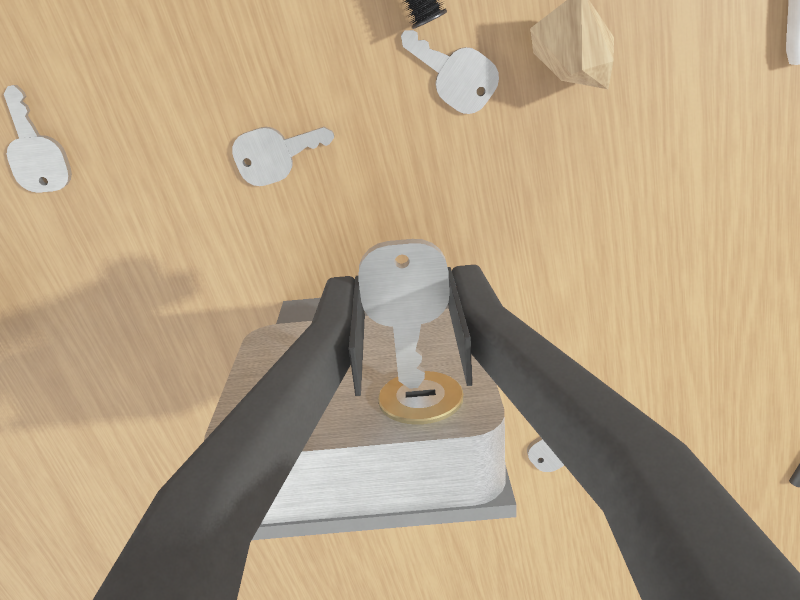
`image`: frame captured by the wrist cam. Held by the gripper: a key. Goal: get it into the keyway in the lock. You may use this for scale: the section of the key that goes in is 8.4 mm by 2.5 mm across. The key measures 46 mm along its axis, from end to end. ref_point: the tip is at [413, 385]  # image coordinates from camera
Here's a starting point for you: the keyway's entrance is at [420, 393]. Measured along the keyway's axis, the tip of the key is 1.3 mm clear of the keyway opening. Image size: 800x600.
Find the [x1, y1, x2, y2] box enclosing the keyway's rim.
[405, 389, 436, 397]

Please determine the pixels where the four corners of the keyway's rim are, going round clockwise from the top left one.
[405, 391], [435, 389], [436, 395], [405, 397]

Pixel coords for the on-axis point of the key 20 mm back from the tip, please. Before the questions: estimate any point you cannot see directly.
[408, 327]

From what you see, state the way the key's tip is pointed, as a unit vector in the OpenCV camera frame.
[0.09, 0.90, 0.44]

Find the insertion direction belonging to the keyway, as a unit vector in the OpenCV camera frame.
[0.09, 0.90, 0.44]

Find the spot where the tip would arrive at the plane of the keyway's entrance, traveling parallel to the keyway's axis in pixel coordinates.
[413, 389]

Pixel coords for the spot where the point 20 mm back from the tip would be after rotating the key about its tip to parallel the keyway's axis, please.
[408, 327]

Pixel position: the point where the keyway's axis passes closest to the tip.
[420, 389]

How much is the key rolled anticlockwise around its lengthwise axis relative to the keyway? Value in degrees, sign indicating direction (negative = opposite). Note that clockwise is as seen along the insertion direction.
0

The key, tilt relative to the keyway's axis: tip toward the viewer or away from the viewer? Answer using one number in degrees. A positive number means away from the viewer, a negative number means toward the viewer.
0

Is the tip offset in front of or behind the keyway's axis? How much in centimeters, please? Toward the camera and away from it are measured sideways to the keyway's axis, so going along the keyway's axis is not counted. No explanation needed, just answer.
0.2 cm behind

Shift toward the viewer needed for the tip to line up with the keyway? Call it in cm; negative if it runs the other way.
0.2

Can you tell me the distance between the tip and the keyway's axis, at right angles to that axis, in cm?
0.3
